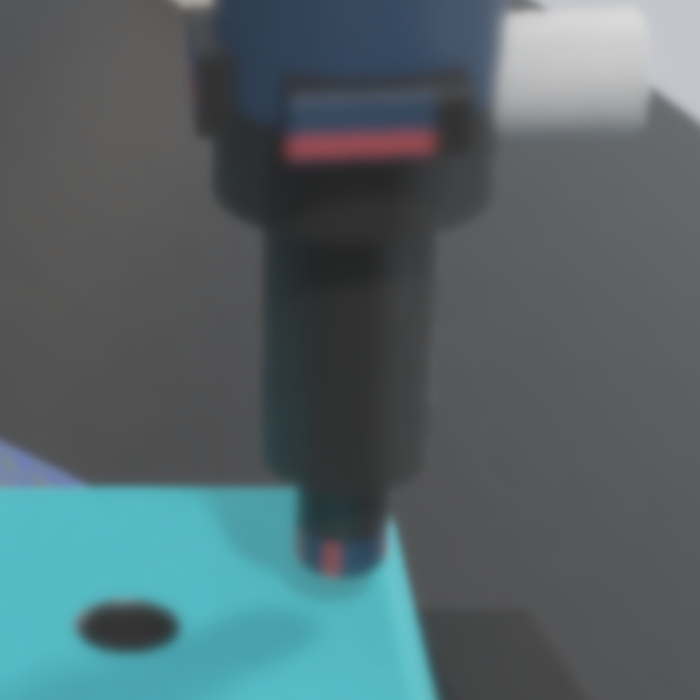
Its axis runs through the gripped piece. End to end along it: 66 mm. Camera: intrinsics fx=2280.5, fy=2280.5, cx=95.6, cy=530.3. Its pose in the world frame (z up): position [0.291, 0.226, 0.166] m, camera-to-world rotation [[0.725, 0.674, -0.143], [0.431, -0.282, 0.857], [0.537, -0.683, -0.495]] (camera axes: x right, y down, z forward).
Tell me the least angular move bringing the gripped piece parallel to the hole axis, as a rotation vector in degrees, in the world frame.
[-3, 0, -2]

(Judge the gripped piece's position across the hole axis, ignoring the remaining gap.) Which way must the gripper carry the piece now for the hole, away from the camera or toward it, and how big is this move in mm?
Toward the camera, 3.0 mm.

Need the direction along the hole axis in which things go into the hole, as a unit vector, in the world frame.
[0.52, 0.17, -0.84]

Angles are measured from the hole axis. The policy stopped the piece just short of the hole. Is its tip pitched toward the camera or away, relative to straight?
Its tip is pitched away from the camera.

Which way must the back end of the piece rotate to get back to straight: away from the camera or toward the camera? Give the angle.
Away from the camera, 3°

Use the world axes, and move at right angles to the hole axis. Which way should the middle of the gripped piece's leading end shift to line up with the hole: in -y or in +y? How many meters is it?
0.0065 m -y

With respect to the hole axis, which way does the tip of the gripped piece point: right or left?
right

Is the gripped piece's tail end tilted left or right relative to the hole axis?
left
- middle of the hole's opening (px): [127, 625]
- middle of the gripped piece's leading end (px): [340, 554]
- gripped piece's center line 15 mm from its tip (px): [349, 271]
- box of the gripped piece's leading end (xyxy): [294, 529, 387, 580]
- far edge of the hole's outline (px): [130, 600]
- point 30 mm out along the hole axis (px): [132, 5]
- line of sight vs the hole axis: 58°
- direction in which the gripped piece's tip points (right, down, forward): [0.03, 0.85, 0.53]
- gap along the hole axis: 0.0026 m
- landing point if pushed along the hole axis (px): [338, 600]
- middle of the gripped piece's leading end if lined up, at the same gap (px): [128, 578]
